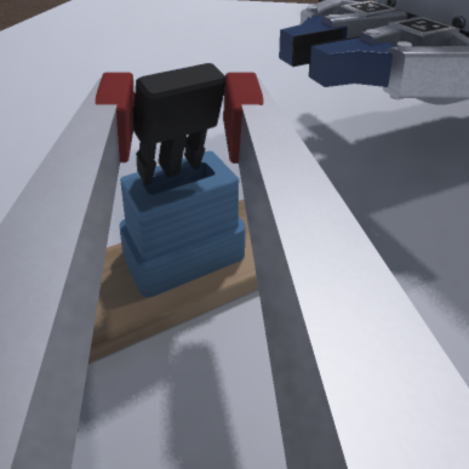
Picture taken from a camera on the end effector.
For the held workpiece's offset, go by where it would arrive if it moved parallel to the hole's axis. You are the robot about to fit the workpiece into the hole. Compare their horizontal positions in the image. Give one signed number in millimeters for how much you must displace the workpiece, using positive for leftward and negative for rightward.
-3 mm
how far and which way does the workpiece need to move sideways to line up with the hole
3 mm right
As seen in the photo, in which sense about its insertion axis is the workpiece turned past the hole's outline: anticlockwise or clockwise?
anticlockwise
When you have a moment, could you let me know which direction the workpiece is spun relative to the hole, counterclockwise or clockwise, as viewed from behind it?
Counterclockwise
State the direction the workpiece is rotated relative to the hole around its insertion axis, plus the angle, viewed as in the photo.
counterclockwise, 4°
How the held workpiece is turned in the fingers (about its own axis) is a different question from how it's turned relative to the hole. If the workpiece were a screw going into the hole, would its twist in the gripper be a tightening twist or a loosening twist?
It would be a loosening twist of 28 degrees.
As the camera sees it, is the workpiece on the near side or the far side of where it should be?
the far side
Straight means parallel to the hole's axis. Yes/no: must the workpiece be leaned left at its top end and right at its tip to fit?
yes
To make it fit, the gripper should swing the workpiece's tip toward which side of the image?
Right
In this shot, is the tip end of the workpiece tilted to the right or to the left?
It's tilted to the left.
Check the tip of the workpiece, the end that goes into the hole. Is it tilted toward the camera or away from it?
Away from it
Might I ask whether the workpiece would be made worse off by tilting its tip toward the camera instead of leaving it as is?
No
